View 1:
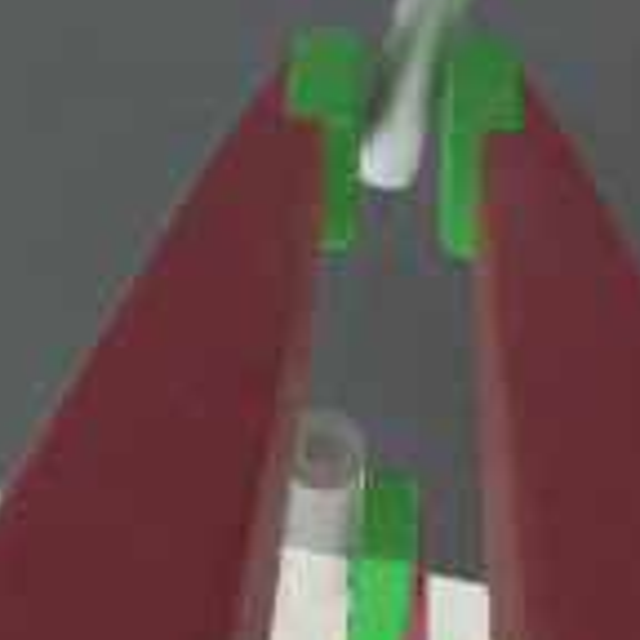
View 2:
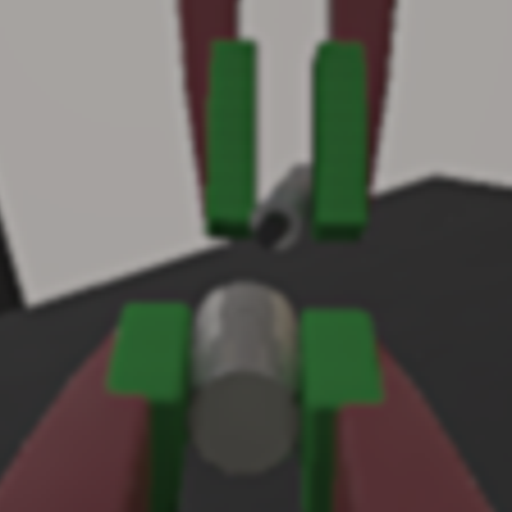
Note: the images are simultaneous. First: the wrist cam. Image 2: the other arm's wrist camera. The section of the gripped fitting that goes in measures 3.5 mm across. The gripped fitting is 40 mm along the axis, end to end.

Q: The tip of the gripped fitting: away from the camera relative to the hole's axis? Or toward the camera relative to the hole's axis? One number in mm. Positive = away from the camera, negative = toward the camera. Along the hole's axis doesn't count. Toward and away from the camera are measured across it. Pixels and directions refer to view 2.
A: 0.6
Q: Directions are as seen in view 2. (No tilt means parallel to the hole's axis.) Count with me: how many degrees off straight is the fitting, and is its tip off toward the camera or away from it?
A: 5.0 degrees, toward the camera.
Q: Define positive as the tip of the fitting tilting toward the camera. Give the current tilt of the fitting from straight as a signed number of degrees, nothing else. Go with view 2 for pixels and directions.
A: 5.0
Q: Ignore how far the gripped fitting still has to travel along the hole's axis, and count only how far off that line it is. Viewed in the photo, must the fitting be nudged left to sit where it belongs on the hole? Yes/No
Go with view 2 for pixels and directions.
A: Yes
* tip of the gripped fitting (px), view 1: (367, 216)
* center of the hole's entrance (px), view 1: (322, 448)
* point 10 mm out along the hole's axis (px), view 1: (327, 393)
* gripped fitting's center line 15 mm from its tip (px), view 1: (402, 103)
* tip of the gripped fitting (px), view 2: (268, 233)
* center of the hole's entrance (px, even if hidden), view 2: (246, 331)
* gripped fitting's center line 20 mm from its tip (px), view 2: (289, 206)
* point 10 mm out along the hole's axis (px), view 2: (246, 300)
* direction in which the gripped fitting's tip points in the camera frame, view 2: [-0.21, 0.04, -0.98]
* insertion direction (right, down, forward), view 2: [-0.07, 0.13, -0.99]
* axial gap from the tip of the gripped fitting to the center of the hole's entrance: 38.2 mm
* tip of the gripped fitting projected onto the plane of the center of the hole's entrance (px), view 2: (269, 337)
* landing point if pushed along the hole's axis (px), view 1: (343, 446)
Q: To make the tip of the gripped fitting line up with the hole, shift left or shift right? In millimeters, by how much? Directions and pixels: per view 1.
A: 2.3 mm left
